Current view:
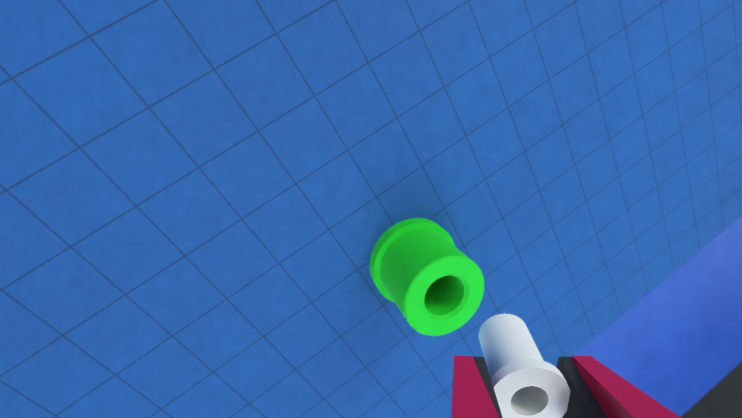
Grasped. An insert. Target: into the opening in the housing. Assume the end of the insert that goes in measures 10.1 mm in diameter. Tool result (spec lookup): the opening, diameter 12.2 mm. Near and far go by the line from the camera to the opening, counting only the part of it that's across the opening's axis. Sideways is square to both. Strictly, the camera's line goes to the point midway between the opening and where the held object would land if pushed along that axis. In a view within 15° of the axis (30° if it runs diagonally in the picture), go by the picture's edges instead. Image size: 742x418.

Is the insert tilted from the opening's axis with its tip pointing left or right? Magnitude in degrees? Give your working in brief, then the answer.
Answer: Tip at (502, 334)
10 mm back along its center line: (517, 369)
If it were straight, that would be at (535, 367)
The difference has a component of 15.3 px left
At about 5.45 px/mm, that's 15.3 / 5.45 = 2.8 mm
Its back end leans asin(2.8 / 10) = 16° that way, so its tip points right
=> 16° right
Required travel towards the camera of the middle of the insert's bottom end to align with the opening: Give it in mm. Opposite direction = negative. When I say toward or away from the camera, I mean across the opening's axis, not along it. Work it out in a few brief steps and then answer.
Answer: Tip at (502, 334), opening at (446, 297)
Gap along the axis ≈ 24.6 mm
Pushed straight in, it lands at (446, 278)
Its miss has a component of 13.8 px towards the camera
Scale that way ≈ 2.9 px/mm
Offset = 13.8 / 2.9 = 4.8 mm
=> -4.8
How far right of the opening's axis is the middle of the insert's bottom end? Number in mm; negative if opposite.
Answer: +3.6
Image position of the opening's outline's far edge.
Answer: (458, 309)
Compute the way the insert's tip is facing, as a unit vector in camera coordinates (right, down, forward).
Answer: [0.00, -0.32, 0.95]
